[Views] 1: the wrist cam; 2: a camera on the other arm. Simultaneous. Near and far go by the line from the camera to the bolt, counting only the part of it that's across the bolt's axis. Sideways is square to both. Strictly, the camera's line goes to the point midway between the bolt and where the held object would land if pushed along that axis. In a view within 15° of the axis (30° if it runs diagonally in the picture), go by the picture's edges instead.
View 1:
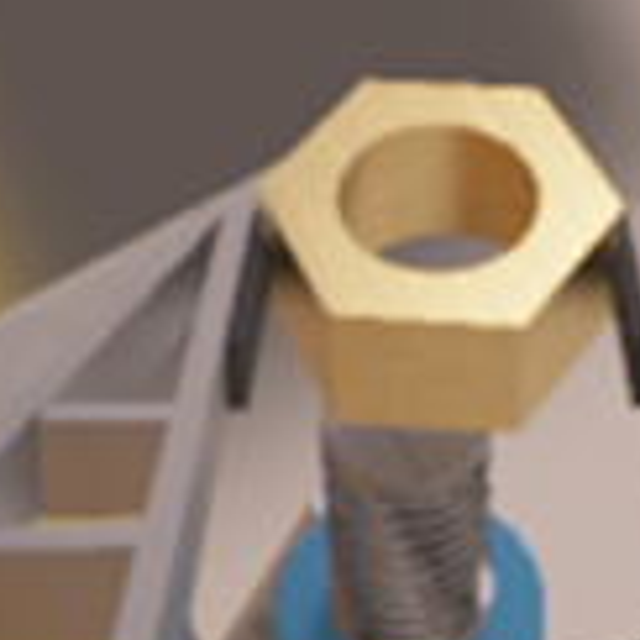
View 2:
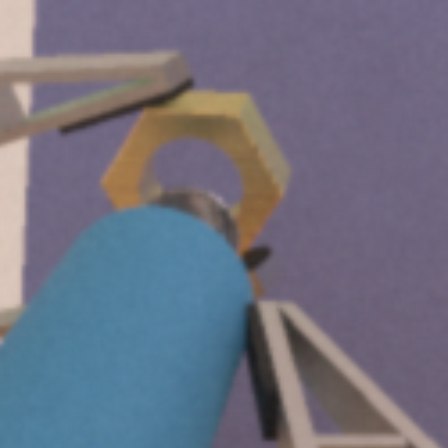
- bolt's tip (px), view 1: (406, 418)
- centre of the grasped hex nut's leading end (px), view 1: (439, 307)
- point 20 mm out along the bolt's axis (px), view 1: (402, 210)
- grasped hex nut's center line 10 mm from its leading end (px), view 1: (439, 198)
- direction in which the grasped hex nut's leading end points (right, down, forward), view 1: [0.00, 0.80, 0.59]
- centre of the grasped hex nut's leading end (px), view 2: (190, 189)
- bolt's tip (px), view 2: (189, 235)
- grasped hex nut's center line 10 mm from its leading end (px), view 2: (203, 166)
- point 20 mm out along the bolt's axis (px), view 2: (216, 184)
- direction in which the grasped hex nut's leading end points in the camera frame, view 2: [-0.20, 0.20, -0.96]
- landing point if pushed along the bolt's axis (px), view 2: (172, 221)
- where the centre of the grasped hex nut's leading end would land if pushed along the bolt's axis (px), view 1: (440, 431)

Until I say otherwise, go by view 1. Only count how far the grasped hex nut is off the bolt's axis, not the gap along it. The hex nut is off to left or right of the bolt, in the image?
Right

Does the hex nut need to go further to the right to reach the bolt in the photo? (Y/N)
N
